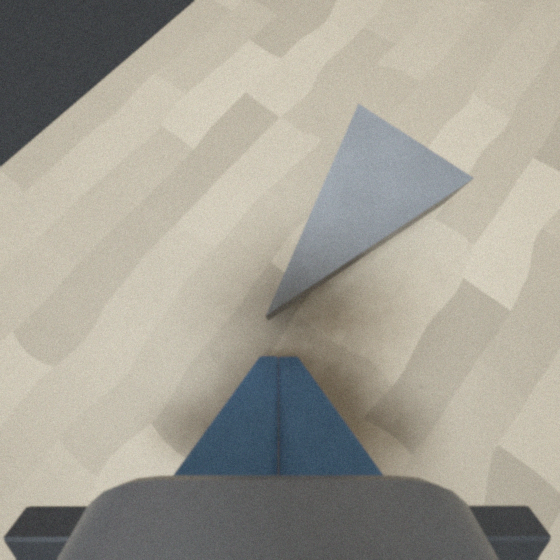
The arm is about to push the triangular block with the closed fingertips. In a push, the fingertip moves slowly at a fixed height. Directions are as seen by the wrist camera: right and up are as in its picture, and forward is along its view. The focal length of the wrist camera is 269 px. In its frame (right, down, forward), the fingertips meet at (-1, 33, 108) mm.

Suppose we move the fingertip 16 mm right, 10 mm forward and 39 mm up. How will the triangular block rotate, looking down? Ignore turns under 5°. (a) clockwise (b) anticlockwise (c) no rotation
a
